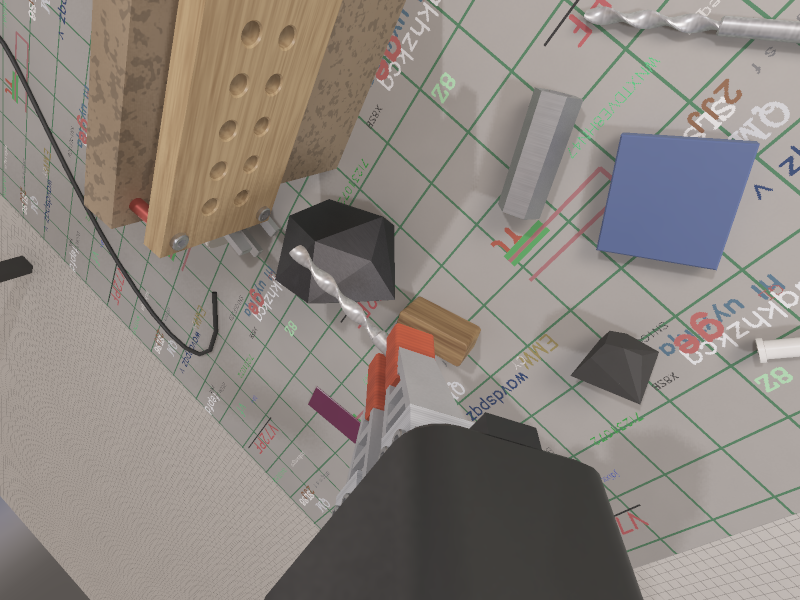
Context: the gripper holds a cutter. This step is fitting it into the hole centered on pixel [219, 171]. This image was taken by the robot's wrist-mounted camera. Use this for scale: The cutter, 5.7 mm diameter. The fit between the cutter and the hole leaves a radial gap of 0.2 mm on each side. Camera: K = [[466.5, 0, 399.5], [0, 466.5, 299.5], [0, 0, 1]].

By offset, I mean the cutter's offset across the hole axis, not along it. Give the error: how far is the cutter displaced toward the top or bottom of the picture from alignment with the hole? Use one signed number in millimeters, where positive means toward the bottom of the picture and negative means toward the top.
+4.0 mm

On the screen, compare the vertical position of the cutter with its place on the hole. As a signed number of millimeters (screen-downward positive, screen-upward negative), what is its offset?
+4.0 mm

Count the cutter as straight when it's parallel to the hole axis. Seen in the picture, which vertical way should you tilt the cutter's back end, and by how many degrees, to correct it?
Up, 7°

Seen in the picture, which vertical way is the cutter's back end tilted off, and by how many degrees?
Down, 7°

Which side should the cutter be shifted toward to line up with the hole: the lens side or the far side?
the lens side

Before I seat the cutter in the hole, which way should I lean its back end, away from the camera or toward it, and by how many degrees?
Toward the camera, by 3 degrees.

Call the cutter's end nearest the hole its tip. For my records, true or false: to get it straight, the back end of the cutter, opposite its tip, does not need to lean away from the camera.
True

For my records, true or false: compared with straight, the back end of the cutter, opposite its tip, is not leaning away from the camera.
False
